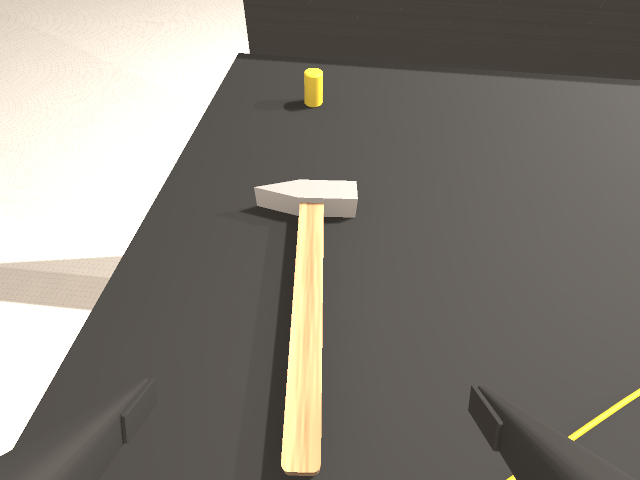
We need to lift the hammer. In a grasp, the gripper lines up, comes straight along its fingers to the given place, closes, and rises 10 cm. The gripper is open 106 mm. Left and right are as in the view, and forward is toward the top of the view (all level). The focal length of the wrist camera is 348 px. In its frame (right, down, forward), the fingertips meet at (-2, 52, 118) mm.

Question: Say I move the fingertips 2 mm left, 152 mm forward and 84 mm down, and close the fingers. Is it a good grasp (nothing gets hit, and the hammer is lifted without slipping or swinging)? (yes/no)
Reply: no

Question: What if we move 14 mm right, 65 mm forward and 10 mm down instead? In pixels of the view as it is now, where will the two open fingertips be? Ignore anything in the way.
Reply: (233, 254) and (454, 259)

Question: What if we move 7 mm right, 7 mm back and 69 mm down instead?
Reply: (215, 447) and (436, 451)
